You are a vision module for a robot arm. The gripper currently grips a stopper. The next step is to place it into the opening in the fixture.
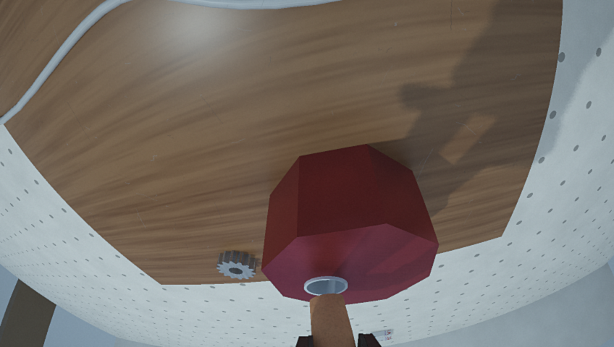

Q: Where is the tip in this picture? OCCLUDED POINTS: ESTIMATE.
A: (326, 299)
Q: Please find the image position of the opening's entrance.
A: (325, 287)
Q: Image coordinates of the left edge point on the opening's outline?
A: (306, 288)
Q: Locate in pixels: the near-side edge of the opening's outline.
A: (325, 279)
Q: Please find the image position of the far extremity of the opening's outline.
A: (326, 294)
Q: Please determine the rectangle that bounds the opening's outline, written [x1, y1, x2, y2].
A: [306, 279, 345, 294]
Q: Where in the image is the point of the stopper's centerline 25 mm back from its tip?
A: (333, 344)
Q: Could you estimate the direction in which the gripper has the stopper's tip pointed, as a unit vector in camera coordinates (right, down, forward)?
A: [-0.11, -0.68, 0.72]
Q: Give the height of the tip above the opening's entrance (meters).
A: 0.0071 m
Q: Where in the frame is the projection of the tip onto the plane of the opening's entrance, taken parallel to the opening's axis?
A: (325, 287)
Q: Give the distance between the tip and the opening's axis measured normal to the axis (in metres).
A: 0.0001 m
